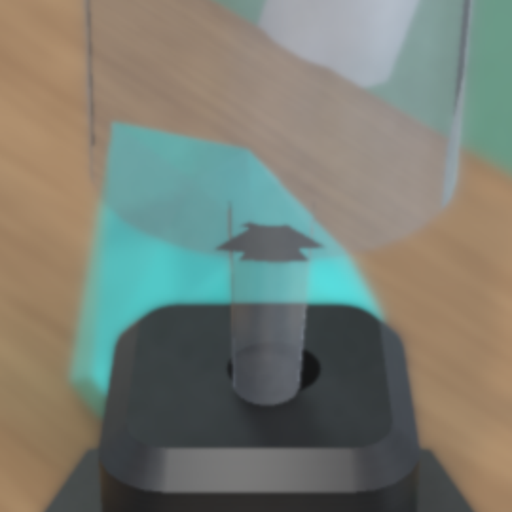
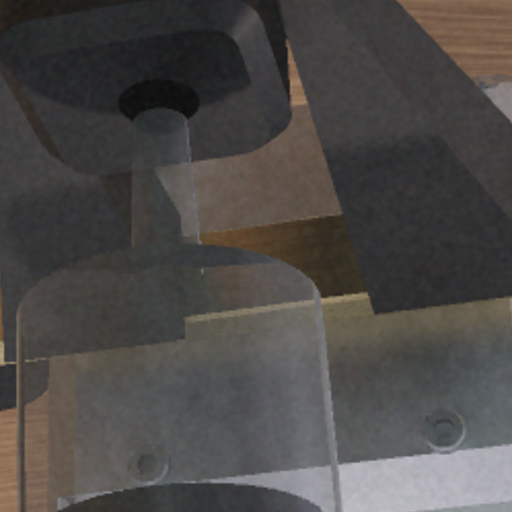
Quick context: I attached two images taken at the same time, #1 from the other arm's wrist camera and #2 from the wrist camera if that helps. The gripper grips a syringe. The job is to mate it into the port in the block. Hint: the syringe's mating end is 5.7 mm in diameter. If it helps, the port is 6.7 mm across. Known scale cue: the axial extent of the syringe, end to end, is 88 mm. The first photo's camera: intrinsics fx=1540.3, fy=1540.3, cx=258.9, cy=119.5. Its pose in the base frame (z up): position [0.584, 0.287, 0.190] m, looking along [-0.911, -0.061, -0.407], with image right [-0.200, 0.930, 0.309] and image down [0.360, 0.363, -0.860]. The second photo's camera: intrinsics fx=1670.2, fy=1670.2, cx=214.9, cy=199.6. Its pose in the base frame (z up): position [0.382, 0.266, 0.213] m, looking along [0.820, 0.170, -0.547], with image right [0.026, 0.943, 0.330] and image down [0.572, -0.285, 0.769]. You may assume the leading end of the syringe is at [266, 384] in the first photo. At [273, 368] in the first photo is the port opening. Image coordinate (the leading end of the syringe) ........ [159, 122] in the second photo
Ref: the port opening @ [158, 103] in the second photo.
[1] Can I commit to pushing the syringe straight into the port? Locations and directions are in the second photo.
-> No. Tilt the syringe's rear end 2° toward the camera, pivoting on its tip. Shift the syringe 2 mm toward the camera. Then slide it straight in.
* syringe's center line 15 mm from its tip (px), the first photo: [271, 199]
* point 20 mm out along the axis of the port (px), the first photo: [275, 113]
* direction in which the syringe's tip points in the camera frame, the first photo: [-0.02, 0.89, 0.46]
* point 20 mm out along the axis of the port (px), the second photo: [162, 320]
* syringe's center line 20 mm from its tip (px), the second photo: [171, 341]
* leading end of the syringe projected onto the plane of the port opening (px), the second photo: [159, 120]
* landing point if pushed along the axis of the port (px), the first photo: [266, 387]
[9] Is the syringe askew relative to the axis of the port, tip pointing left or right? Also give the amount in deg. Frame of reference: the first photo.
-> left, 1°
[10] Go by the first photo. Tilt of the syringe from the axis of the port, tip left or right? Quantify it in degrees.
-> left, 1°
